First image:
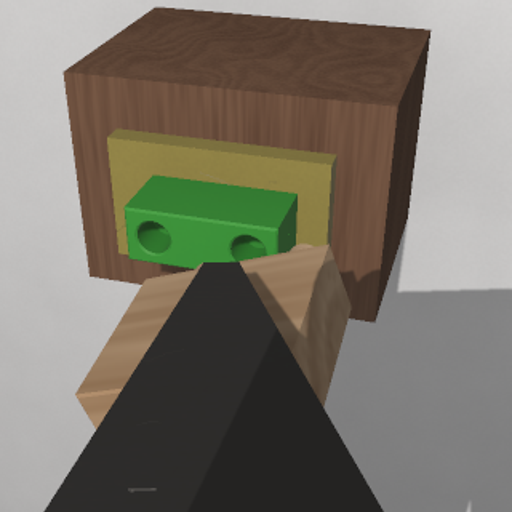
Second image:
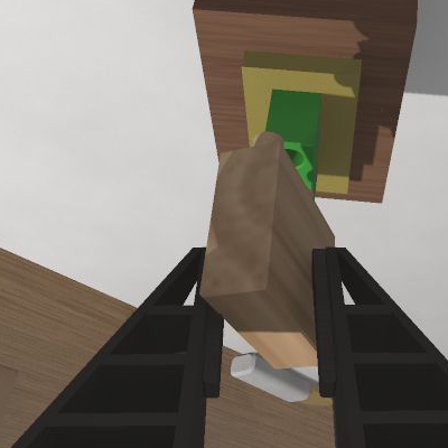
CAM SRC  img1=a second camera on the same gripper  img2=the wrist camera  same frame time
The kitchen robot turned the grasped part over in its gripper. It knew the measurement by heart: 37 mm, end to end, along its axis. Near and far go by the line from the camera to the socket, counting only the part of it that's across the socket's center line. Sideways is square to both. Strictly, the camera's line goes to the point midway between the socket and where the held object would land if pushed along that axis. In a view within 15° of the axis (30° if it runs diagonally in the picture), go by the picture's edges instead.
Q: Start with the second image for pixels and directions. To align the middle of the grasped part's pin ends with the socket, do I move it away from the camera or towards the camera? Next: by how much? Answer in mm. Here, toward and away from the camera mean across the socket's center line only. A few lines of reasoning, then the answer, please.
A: The second image: leading end at (285, 166), socket at (289, 183)
The first image: leading end at (257, 266), socket at (199, 245)
Let g be the gap along the axis, d the offset away from the second image's camera, and s the offset to the right in the second image
s ≈ -1.4 mm
In the second image it looks -3.1 mm out along the axis: 0.82 g + 0.57 d = -3.1
In the first image it looks 9.8 mm across the axis (right is positive): -0.9 d + 0.44 s = 9.8
Solving: g = 4.3 mm, d = -11.6 mm
So: Away, 11.6 mm

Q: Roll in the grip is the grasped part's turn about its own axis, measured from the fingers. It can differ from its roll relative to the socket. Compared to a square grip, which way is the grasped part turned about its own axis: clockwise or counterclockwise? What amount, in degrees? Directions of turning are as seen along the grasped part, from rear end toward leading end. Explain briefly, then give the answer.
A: Across its leading end, its midline runs from (272, 169) to (298, 164)
Square in the fingers, that would run from (271, 165) to (299, 167)
So it's rolled about 22° counterclockwise
So: Counterclockwise, 22°

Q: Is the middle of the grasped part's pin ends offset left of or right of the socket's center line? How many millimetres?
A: Left, 1.4 mm

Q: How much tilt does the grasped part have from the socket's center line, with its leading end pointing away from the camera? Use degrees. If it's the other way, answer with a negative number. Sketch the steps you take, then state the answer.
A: Leading end at (285, 166)
30 mm back along its center line: (273, 298)
If it were straight, that would be at (265, 300)
The difference has a component of 2.9 px towards the camera
At about 2.33 px/mm, that's 2.9 / 2.33 = 1.2 mm
Its rear end leans asin(1.2 / 30) = 2° that way, so its leading end points away from the camera
So: +2

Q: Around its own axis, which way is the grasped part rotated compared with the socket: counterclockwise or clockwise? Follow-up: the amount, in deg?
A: Counterclockwise, 20°

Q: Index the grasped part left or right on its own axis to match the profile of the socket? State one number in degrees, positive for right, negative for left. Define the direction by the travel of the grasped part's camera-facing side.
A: +20
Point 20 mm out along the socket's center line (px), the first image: (157, 306)
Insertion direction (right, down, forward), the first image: [0.28, -0.57, 0.77]
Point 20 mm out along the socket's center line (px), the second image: (278, 262)
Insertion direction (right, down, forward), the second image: [0.12, -0.88, 0.46]
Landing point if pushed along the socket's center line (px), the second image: (287, 150)
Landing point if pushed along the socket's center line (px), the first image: (264, 253)
